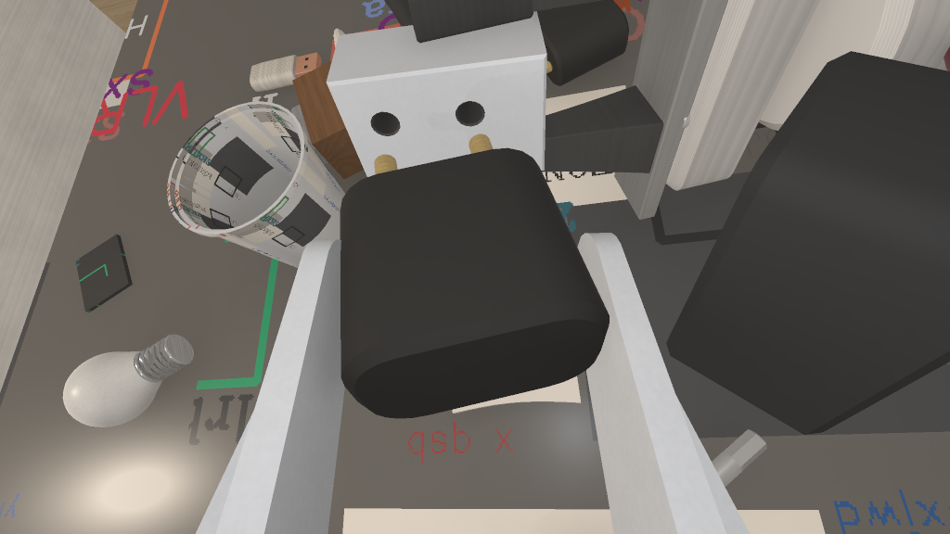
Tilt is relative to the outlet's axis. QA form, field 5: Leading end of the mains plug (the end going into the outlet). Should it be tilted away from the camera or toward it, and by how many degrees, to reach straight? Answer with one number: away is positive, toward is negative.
-6°

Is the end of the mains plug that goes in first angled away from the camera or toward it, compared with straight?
away

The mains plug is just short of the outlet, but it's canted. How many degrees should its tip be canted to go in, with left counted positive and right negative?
-9°

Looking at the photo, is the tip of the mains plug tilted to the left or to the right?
To the left.

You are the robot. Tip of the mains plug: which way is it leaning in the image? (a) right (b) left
b

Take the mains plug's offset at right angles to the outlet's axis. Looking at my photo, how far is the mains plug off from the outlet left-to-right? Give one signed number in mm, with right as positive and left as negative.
+1.2 mm

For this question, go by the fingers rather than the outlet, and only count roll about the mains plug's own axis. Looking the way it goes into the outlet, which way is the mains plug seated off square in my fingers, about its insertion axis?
Counterclockwise

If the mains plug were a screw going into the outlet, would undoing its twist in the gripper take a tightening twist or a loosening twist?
It would take a tightening twist of 6 degrees.

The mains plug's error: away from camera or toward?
Toward the camera.
